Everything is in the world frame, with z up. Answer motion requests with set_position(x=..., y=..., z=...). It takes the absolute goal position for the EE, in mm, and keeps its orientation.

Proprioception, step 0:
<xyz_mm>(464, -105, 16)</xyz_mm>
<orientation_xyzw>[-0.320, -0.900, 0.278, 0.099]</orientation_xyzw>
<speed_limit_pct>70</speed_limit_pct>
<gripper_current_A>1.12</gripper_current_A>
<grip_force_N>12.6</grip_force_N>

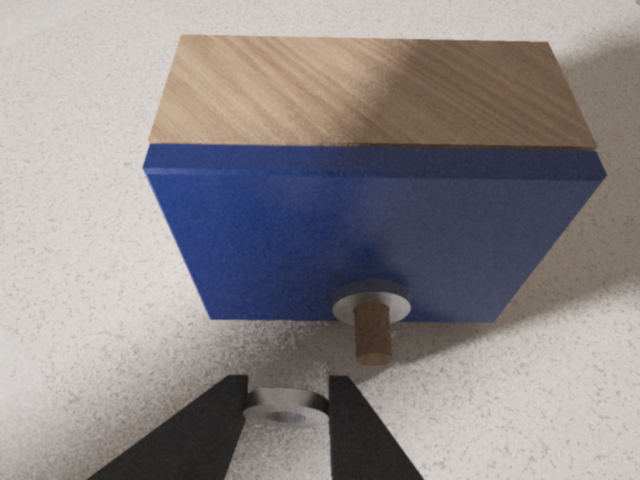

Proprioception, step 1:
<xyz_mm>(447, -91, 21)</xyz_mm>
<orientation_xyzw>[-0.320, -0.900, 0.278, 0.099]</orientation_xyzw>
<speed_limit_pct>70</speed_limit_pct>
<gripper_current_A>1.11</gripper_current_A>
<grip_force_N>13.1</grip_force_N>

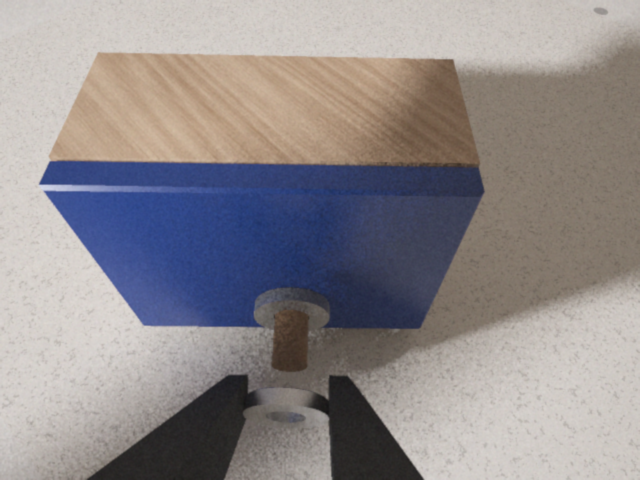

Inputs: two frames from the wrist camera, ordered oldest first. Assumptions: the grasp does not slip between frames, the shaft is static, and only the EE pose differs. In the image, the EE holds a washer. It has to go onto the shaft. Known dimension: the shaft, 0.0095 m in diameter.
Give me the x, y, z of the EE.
(447, -91, 21)
